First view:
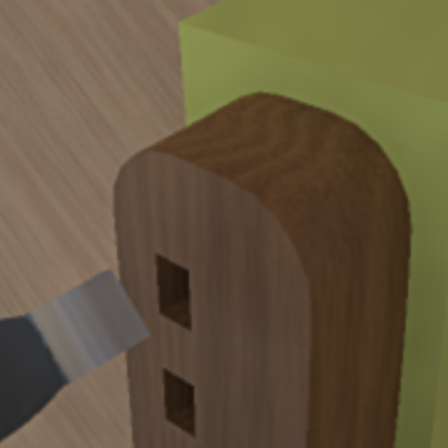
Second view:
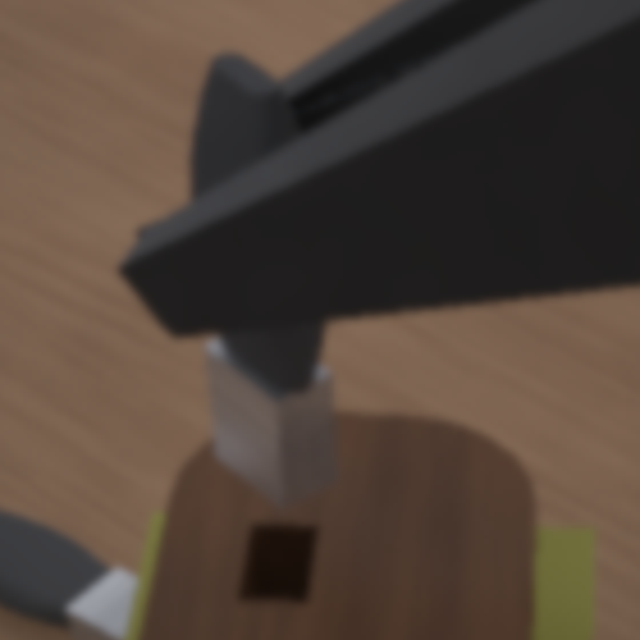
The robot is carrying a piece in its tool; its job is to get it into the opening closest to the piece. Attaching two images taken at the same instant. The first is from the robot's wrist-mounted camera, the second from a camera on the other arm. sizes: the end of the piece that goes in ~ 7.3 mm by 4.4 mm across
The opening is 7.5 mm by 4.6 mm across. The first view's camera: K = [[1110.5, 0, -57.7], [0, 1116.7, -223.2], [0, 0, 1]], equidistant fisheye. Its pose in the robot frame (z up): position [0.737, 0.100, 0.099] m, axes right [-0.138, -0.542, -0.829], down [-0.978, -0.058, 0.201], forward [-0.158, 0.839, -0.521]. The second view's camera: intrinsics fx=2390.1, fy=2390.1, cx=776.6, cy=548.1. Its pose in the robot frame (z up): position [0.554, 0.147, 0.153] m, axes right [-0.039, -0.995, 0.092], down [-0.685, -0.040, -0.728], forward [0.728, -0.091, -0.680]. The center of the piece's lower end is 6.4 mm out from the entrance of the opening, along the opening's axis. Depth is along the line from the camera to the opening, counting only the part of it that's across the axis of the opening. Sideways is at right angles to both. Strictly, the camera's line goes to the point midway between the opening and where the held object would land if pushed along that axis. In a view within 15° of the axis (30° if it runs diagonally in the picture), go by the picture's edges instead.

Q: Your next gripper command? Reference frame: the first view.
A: Roll the piece 43.8° clockwise, as seen from its rear end. Shift the piece 1.4 mm down in the image and 1.3 mm farther from the camera. Then guide it straight in.
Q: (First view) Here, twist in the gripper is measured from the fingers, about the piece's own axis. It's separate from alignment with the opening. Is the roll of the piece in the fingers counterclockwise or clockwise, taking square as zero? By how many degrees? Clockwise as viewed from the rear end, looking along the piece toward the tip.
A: Clockwise, 31.9°
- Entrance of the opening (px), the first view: (173, 292)
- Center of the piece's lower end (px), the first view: (121, 306)
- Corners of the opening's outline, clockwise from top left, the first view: (155, 252), (188, 270), (191, 332), (159, 313)
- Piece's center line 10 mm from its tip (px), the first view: (33, 356)
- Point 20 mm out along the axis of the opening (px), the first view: (3, 391)
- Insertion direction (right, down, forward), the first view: [0.83, -0.20, 0.52]
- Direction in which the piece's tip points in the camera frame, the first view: [0.83, -0.20, 0.51]
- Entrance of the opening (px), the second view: (279, 562)
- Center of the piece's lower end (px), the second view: (276, 470)
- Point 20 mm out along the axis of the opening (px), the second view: (262, 325)
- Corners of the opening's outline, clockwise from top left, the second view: (251, 522), (319, 525), (308, 602), (237, 600)
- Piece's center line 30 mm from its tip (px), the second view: (245, 75)
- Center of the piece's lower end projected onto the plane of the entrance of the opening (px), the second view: (281, 541)
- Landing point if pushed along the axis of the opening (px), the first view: (172, 276)
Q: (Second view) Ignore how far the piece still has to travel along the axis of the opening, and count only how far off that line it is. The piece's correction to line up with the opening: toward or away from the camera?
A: Toward
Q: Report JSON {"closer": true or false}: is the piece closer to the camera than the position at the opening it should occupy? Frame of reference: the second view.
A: {"closer": false}
